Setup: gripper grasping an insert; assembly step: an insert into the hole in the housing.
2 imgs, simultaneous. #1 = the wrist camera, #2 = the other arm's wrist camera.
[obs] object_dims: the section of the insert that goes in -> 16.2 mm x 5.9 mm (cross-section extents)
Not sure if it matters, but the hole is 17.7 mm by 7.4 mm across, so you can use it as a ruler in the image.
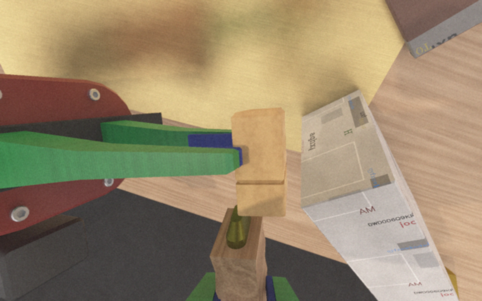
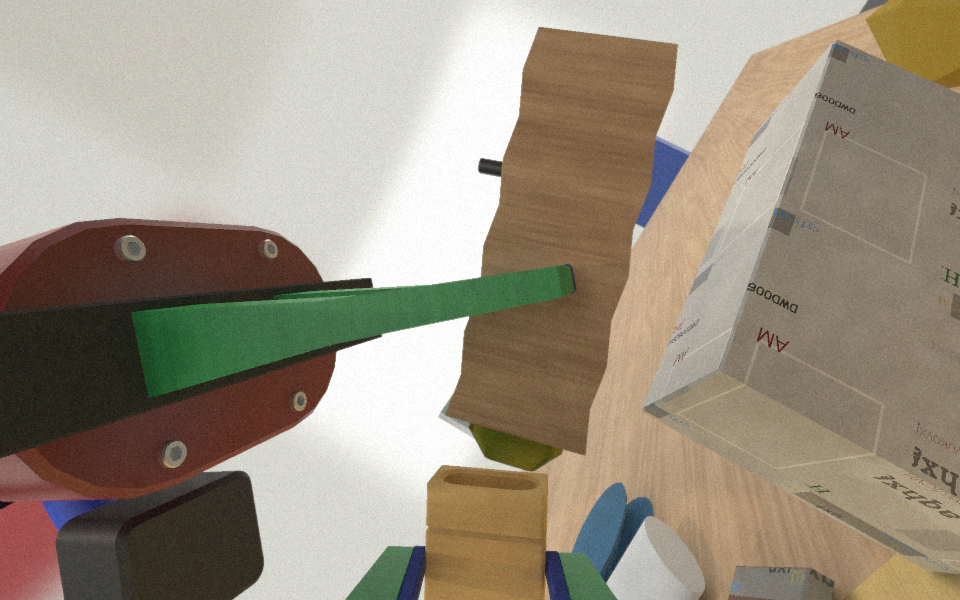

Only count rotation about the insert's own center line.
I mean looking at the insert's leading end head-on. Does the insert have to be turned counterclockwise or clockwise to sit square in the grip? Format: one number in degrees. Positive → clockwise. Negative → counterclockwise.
-7
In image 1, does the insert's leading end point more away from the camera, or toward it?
toward
